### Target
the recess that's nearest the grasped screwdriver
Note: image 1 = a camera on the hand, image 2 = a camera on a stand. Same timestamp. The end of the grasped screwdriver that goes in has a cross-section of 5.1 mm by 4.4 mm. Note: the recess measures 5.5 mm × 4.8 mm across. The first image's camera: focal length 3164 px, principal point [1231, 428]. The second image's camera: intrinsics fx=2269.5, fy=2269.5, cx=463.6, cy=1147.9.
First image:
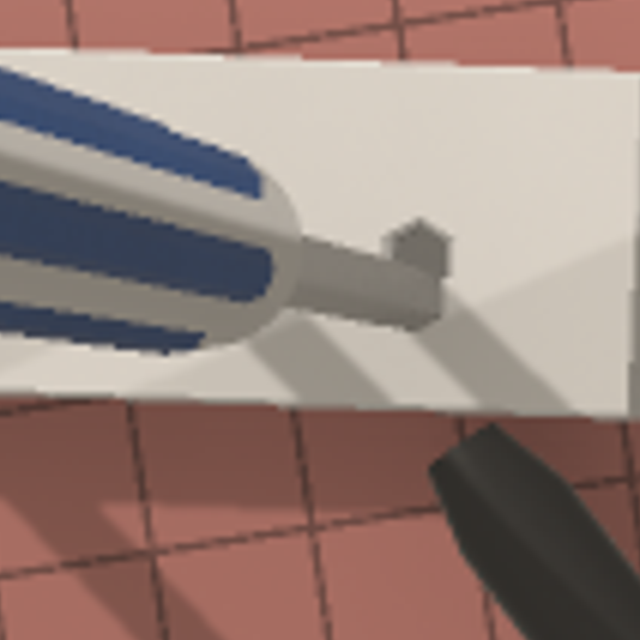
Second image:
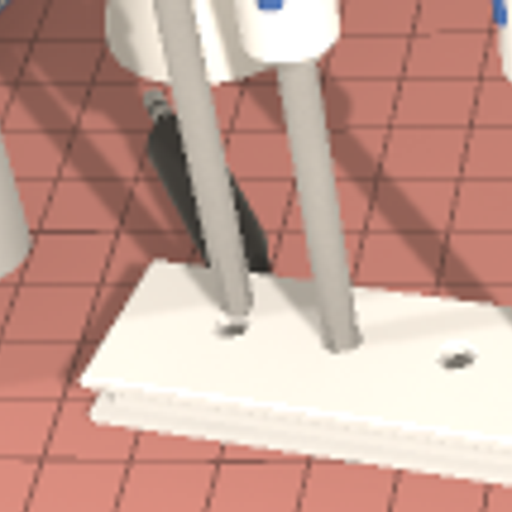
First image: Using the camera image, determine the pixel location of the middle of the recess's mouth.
[418, 259]
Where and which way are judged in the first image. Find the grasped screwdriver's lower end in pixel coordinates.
[416, 300]
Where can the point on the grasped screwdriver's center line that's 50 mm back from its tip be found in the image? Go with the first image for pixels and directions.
[209, 250]
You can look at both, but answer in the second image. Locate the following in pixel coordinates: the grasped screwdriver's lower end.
[237, 308]
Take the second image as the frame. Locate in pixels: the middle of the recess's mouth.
[230, 323]
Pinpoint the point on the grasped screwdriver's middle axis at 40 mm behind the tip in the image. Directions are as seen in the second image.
[182, 47]
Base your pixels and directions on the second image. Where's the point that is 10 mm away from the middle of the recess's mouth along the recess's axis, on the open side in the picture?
[217, 263]
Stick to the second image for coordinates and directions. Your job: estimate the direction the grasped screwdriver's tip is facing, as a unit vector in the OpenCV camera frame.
[0.09, 0.53, 0.84]
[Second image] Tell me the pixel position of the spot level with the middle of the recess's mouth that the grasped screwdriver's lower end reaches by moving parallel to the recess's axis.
[238, 309]
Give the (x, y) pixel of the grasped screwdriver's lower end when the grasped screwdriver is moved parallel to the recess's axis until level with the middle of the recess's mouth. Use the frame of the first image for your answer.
[417, 300]
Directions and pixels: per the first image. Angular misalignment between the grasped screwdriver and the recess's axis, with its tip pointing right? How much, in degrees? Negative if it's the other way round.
+0.2
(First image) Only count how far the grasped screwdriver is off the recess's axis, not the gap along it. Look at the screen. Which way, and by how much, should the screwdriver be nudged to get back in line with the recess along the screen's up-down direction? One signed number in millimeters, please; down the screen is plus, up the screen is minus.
-3.2 mm
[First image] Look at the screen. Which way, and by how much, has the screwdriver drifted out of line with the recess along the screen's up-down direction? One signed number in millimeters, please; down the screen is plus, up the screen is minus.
+3.2 mm
